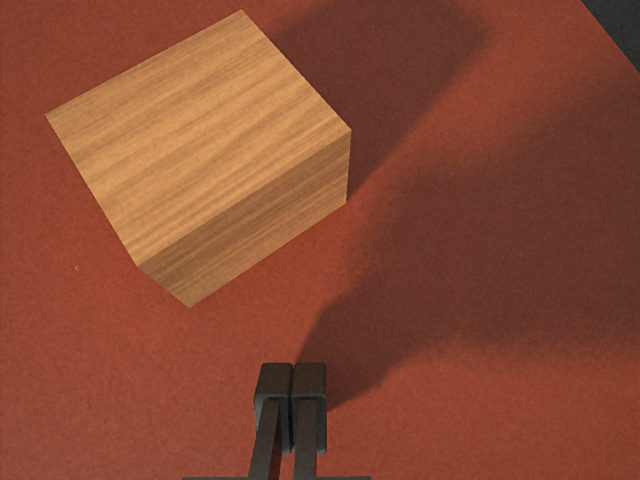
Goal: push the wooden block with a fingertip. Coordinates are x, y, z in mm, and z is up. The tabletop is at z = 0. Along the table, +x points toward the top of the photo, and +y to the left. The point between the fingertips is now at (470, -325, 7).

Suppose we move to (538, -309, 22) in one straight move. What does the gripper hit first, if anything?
The wooden block

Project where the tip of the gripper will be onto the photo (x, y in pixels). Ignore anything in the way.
(245, 163)

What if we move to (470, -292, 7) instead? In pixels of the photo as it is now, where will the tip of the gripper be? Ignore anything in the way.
(182, 390)

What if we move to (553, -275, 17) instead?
(149, 134)

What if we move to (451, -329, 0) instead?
(306, 460)

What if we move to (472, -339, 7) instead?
(342, 386)
